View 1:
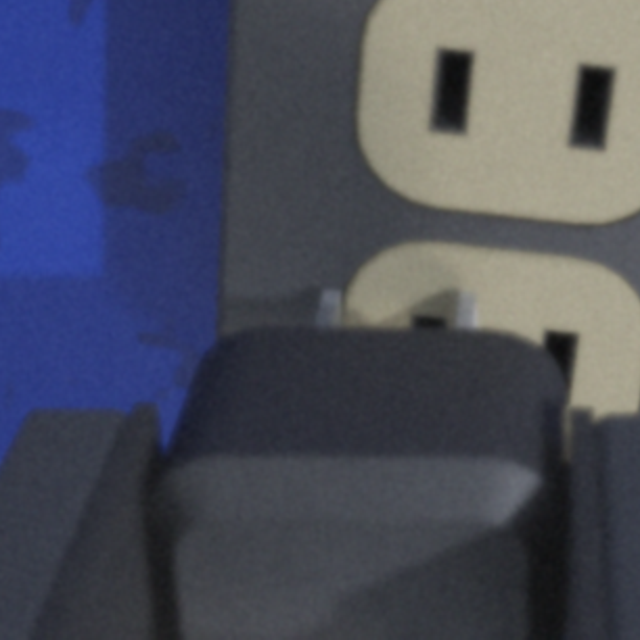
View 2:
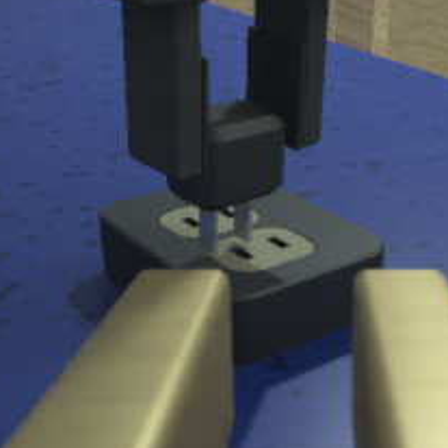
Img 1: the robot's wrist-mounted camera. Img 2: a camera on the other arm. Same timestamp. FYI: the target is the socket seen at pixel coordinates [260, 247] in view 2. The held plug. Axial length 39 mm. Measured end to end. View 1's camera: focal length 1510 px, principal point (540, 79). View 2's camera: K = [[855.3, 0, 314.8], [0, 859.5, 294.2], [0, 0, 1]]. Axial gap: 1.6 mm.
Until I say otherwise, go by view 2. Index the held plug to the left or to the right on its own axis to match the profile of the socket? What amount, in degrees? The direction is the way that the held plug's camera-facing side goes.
left, 5.9°
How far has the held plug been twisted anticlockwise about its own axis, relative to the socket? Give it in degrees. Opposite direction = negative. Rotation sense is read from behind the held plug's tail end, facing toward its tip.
5.9
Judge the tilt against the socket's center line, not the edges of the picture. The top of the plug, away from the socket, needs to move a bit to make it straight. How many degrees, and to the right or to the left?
2.4° to the left
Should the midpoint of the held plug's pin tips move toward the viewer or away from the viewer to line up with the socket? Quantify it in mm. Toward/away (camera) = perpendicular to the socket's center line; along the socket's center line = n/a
away, 1.1 mm
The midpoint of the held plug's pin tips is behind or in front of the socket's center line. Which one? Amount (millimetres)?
in front, 1.1 mm
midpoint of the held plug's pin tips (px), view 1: (401, 317)
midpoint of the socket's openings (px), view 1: (491, 360)
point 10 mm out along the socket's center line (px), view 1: (484, 419)
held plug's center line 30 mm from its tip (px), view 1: (366, 527)
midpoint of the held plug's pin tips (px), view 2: (225, 245)
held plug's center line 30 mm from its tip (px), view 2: (226, 144)
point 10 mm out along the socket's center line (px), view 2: (259, 215)
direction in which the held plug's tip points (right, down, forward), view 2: [-0.06, 0.87, 0.48]
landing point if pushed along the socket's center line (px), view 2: (225, 250)
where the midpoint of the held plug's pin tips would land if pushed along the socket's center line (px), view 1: (403, 309)
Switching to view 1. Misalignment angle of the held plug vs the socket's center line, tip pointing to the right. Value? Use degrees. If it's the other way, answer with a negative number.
-1.7
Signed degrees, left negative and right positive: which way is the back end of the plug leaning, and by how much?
+1.7°
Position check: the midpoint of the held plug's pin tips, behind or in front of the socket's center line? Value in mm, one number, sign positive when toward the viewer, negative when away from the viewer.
4.1
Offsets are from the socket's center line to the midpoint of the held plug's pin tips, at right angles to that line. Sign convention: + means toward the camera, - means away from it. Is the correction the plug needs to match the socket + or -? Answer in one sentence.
The correction is -.
